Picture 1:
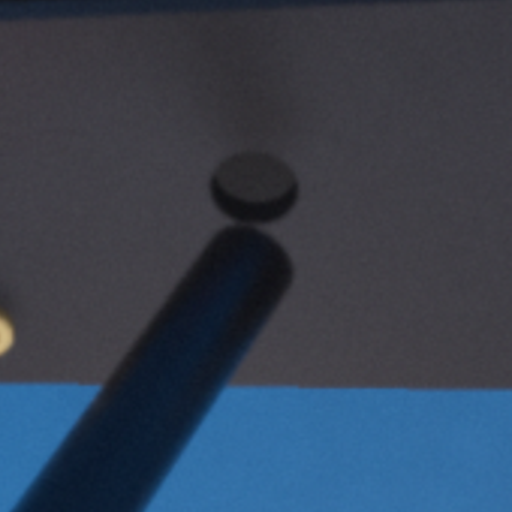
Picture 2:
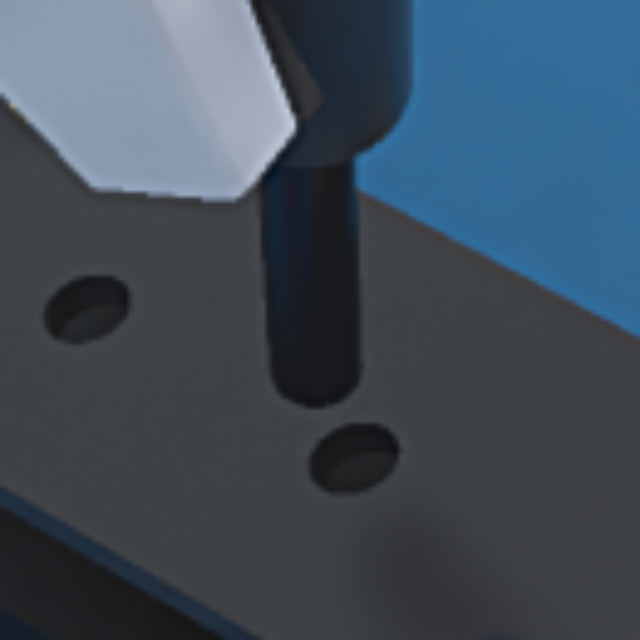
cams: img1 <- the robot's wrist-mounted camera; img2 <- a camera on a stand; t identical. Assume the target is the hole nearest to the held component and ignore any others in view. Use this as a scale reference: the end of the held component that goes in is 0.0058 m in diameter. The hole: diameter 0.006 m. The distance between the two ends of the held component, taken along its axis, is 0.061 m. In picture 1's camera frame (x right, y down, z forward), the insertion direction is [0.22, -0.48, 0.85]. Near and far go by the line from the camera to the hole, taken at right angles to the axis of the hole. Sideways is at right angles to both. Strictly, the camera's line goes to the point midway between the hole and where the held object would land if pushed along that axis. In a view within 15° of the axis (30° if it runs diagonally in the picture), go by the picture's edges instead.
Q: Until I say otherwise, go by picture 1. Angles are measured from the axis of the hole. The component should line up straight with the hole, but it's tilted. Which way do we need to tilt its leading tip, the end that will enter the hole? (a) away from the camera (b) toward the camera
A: a
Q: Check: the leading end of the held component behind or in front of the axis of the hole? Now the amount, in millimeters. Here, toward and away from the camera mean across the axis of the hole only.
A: behind, 0.1 mm
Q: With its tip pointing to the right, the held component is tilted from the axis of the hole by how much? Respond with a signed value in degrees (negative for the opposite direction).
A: 19.6
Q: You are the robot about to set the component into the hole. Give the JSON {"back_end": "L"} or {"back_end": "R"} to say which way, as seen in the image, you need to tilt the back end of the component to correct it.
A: {"back_end": "R"}
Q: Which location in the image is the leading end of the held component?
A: (250, 263)
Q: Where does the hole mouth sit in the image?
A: (253, 188)
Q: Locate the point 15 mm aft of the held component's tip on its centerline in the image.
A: (153, 403)
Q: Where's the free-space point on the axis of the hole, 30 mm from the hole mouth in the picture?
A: (235, 487)
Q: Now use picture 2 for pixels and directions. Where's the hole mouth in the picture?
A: (353, 458)
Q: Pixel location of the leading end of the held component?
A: (315, 367)
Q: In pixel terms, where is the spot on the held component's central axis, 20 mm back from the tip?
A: (308, 203)
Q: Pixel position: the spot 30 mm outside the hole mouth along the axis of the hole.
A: (216, 135)
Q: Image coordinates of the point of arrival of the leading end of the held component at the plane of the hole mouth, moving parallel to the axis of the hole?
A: (354, 457)
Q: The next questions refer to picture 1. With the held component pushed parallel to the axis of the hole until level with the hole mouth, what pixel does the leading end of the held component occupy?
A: (254, 189)
